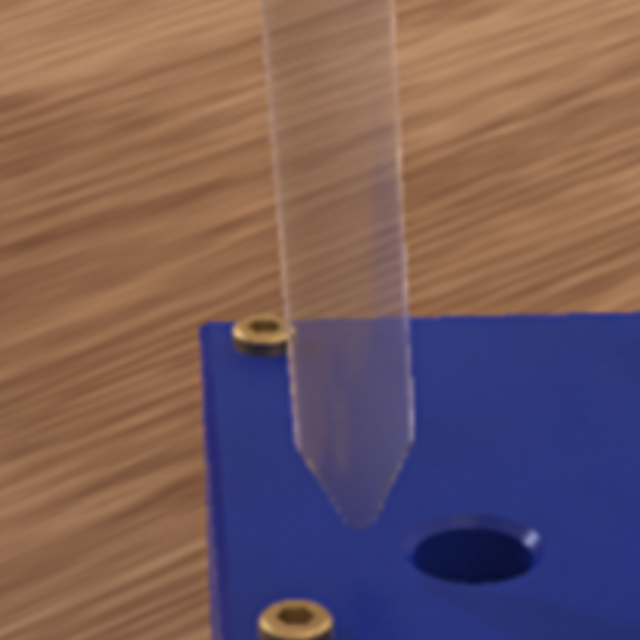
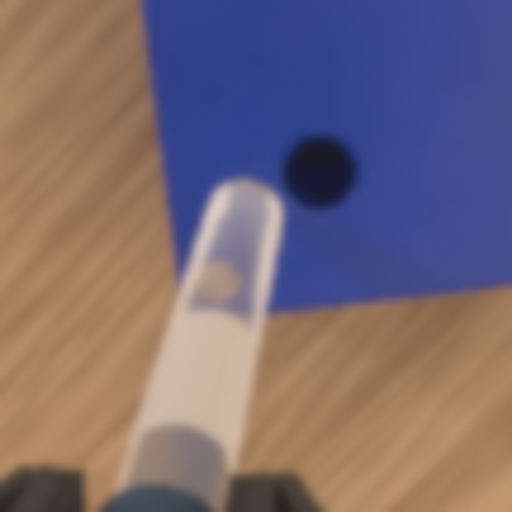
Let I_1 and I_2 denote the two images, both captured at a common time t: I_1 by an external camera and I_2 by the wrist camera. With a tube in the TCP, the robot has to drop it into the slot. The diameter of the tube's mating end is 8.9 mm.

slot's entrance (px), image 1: (473, 548)
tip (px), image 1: (359, 521)
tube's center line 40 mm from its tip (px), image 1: (330, 55)
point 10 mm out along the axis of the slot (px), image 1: (475, 434)
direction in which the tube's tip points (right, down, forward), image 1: [0.00, 0.73, 0.69]
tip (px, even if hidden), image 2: (250, 196)
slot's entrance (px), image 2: (319, 175)
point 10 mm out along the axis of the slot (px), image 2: (319, 186)
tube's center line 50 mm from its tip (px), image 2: (209, 350)
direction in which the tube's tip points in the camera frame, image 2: [0.09, -0.27, 0.96]
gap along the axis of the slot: 3.4 mm
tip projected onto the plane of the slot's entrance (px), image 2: (251, 192)
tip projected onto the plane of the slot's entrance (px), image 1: (360, 559)
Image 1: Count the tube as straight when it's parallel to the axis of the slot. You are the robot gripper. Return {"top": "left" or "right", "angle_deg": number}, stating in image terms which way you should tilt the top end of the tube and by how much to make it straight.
{"top": "right", "angle_deg": 2}
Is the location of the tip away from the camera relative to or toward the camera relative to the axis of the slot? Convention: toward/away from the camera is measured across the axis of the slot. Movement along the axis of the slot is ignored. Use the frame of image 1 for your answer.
toward
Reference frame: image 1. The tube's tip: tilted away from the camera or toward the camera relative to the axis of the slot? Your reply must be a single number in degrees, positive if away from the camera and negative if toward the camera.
9
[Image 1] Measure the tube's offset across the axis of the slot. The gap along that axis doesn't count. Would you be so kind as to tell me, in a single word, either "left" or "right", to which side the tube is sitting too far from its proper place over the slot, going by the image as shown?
left
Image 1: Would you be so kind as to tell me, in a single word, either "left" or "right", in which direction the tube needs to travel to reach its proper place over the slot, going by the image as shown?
right
